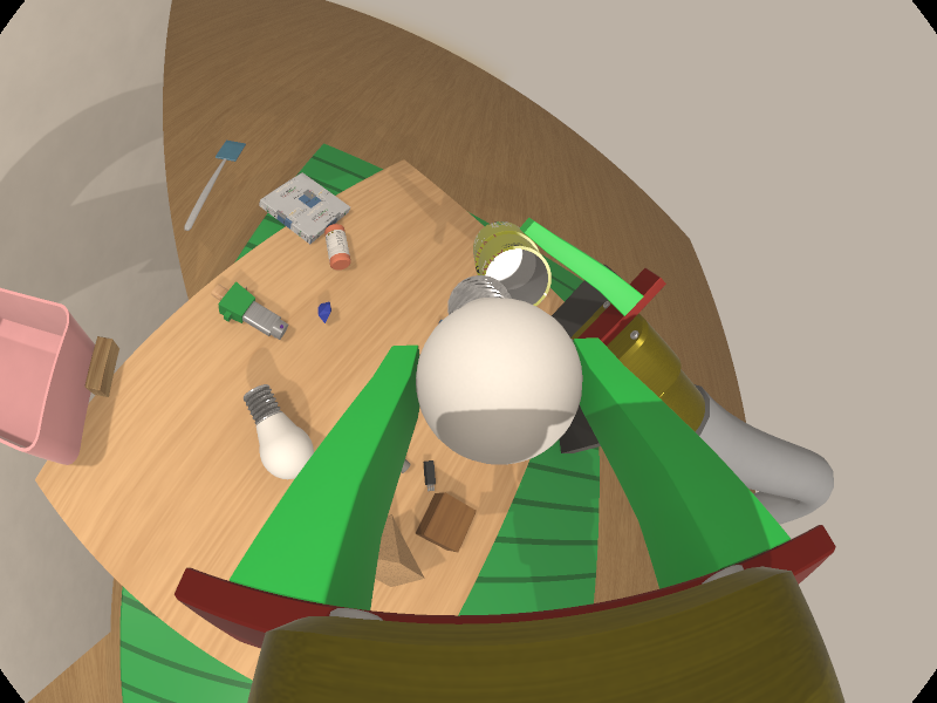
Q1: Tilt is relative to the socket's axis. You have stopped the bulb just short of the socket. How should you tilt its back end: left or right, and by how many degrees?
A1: Left, 2°

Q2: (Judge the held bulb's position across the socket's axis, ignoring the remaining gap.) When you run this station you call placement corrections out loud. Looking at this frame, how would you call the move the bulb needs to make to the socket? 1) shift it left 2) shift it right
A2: 2

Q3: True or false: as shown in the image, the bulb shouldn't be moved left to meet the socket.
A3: True

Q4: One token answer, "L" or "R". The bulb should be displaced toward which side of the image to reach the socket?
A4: R

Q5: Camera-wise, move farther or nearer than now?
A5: Nearer
